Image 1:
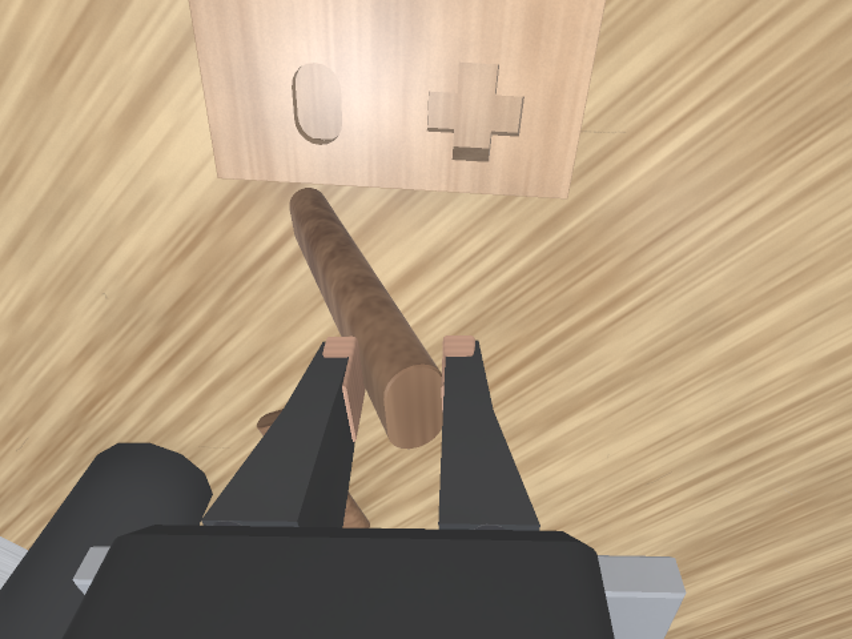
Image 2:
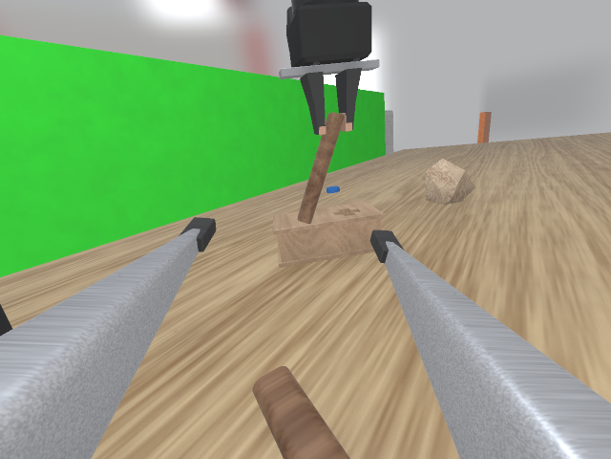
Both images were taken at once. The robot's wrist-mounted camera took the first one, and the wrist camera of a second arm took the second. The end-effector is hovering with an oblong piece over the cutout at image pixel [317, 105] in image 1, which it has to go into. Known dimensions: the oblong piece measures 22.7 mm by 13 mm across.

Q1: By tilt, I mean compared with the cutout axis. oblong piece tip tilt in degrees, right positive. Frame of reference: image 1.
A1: -24.1

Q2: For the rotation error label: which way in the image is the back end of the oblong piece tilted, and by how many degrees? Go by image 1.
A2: Right, 24.1°

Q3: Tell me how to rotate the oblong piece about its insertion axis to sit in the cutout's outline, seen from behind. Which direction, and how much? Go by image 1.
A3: Clockwise, 5.3 degrees

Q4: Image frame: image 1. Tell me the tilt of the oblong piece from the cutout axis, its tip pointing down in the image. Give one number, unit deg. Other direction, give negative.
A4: -0.3

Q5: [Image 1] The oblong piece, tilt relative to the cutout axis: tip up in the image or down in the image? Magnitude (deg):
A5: up, 0.3 degrees

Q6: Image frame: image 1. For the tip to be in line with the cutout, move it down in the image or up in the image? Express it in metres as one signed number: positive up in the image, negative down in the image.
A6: 0.0362

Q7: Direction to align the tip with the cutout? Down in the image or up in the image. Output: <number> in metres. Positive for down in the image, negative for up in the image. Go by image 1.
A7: -0.0362

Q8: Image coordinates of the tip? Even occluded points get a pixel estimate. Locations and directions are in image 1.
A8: (310, 218)

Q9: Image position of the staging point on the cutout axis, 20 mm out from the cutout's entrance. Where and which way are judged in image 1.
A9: (303, 120)

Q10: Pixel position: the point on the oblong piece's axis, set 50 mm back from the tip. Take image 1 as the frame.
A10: (346, 283)

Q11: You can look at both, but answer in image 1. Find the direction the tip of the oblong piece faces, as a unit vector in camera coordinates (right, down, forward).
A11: [-0.37, -0.51, 0.78]

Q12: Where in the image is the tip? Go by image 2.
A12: (304, 220)

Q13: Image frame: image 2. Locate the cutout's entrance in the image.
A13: (304, 218)

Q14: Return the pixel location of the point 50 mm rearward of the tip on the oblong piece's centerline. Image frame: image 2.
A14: (318, 173)

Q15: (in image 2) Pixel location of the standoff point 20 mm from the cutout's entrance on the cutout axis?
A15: (302, 202)

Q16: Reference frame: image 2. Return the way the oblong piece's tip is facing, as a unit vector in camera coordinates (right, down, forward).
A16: [-0.29, 0.92, 0.26]

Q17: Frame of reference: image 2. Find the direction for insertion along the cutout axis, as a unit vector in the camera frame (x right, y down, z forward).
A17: [0.12, 0.94, 0.33]

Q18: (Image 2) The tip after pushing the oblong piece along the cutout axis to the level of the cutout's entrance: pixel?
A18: (305, 228)

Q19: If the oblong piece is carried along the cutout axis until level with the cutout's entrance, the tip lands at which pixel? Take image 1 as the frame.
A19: (315, 208)
